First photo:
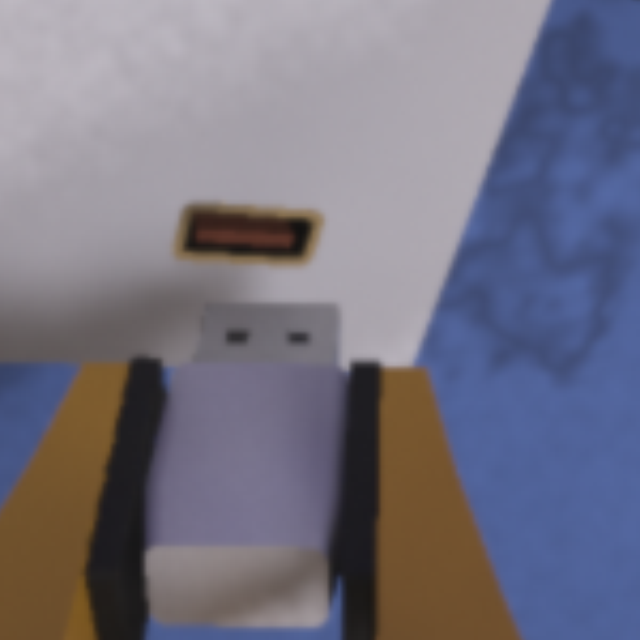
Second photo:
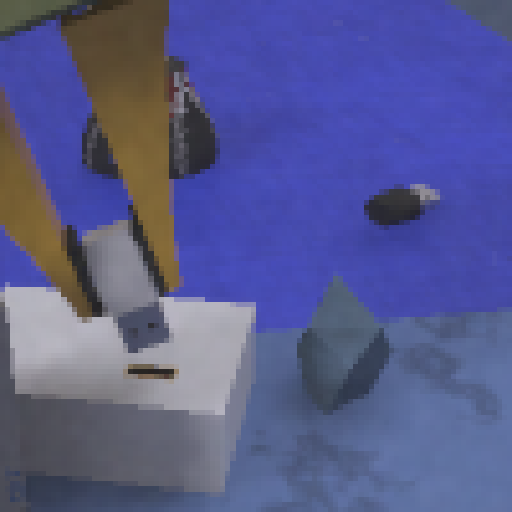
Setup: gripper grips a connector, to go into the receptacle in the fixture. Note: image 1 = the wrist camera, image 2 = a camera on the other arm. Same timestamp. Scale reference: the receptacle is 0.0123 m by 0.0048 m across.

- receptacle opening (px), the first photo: (249, 235)
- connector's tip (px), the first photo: (273, 322)
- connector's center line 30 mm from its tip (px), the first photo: (241, 556)
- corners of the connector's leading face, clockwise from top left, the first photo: (206, 300), (340, 302), (340, 343), (208, 341)
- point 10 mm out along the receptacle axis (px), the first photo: (274, 299)
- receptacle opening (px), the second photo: (151, 371)
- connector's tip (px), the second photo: (150, 344)
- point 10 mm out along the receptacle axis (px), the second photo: (150, 339)
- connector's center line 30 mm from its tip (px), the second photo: (109, 242)
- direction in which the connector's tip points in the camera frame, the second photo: [0.34, 0.76, 0.55]
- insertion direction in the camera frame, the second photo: [0.02, 0.75, 0.66]
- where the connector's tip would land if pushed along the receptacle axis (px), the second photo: (151, 376)
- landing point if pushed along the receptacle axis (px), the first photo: (248, 256)
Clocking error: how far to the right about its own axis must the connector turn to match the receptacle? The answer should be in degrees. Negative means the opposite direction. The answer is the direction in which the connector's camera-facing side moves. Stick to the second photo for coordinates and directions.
-16
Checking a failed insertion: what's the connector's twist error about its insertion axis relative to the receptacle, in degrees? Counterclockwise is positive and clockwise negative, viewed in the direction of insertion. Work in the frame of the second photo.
16°
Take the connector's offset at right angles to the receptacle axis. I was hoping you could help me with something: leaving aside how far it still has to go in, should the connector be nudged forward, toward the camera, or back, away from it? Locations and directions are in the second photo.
back
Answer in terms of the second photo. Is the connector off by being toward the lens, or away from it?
Toward the lens, 2.5 mm.
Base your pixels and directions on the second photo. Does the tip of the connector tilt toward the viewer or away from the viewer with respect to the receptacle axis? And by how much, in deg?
toward, 6°
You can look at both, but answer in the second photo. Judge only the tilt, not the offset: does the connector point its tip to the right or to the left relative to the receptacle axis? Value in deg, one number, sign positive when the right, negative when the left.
18
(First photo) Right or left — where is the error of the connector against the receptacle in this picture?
Left
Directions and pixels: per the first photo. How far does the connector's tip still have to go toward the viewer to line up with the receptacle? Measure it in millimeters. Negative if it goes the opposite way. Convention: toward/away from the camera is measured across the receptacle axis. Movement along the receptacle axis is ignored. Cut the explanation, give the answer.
2.4
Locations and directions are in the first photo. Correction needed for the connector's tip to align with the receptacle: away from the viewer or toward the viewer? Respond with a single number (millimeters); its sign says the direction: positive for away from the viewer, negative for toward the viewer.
-2.4
